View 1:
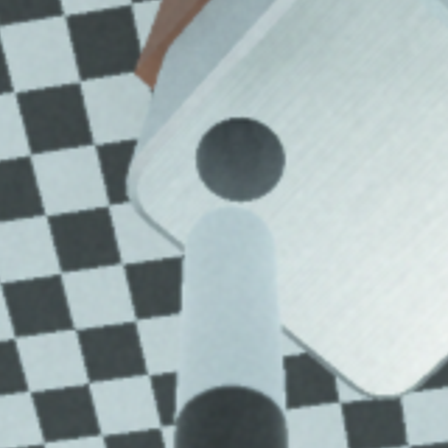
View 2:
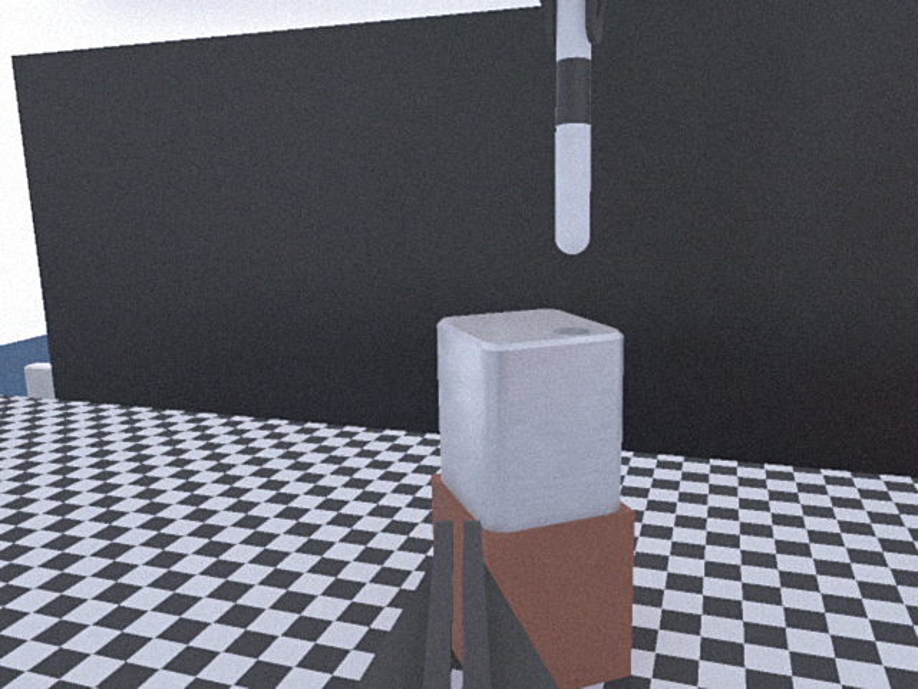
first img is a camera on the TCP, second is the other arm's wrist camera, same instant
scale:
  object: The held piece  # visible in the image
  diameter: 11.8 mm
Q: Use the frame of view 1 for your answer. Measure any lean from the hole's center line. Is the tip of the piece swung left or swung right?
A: It's swung left.

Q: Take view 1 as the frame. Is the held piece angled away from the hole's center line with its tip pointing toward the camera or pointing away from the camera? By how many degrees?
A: 6 degrees toward

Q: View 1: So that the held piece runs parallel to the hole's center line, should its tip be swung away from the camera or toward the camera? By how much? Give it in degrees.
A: 6 degrees away

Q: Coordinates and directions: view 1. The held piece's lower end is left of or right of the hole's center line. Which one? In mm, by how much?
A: 0.4 mm left

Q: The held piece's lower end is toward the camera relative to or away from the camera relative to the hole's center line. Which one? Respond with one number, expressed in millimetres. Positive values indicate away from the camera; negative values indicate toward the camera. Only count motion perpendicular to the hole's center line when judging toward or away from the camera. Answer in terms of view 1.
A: -0.1

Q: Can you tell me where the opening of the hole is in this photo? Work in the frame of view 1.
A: [240, 160]

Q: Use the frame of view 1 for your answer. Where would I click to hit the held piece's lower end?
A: [230, 229]

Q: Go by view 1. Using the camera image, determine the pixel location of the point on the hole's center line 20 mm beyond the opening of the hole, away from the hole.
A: [235, 208]

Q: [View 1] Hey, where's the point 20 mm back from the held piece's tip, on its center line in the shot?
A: [230, 309]

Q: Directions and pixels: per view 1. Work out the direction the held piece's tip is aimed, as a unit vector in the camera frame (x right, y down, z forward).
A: [-0.01, -0.51, 0.86]

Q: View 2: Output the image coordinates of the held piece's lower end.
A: [572, 253]

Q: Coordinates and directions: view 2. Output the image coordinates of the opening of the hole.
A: [570, 331]

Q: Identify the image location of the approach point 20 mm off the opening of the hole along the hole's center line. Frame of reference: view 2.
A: [571, 275]

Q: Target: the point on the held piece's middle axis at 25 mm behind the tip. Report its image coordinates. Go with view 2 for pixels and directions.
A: [572, 181]

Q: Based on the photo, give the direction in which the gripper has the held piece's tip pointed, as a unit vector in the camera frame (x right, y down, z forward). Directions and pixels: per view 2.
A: [0.00, 1.00, 0.08]

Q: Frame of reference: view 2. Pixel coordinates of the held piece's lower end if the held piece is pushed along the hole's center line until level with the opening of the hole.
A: [571, 331]

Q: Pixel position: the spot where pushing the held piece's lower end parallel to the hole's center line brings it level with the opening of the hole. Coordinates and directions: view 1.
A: [237, 159]

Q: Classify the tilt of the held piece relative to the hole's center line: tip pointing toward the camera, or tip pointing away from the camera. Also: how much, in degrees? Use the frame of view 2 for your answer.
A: 7 degrees toward
